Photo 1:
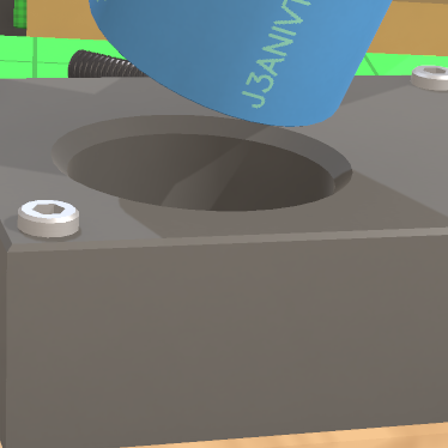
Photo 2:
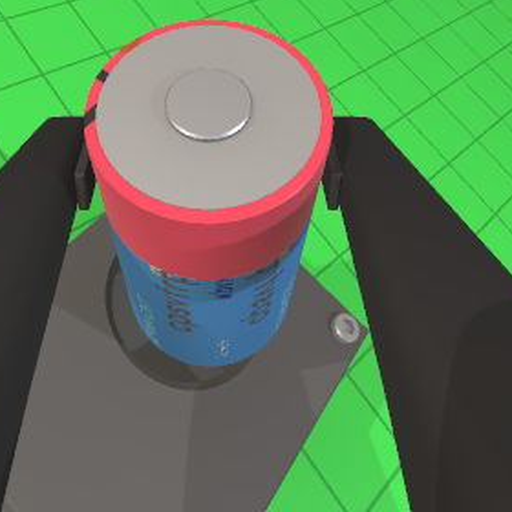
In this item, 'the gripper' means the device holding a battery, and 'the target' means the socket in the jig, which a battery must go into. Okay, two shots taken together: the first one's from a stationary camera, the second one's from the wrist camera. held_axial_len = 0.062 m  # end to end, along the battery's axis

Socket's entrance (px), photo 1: [202, 159]
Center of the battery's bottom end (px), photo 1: [216, 48]
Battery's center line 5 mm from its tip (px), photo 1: [232, 13]
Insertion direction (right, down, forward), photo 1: [-0.08, 0.89, 0.45]
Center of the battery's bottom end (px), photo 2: [210, 281]
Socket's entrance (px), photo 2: [187, 298]
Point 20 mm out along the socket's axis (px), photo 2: [222, 263]
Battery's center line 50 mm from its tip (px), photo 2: [209, 151]
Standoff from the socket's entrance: 13.8 mm
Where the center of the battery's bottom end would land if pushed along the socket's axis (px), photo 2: [187, 304]
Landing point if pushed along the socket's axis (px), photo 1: [209, 157]
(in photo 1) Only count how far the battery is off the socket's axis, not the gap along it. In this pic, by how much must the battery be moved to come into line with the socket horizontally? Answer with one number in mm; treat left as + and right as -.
+0.9 mm
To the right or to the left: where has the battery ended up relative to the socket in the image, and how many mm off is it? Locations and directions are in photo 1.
To the right, 0.9 mm
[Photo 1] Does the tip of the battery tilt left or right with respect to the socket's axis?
Left
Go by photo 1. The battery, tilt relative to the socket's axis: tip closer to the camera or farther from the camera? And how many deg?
Farther, 12°
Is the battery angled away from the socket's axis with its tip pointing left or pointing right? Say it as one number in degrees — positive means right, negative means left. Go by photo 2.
+22
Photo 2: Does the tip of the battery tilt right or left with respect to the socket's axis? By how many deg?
Right, 22°
